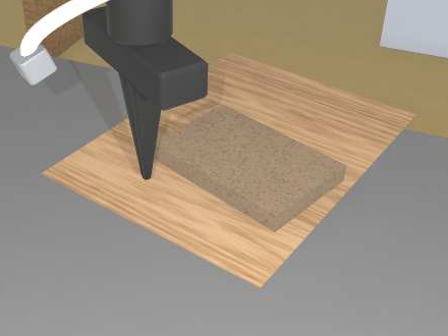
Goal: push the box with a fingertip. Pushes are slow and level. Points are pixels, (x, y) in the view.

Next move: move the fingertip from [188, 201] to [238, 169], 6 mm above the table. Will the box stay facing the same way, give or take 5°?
Yes.
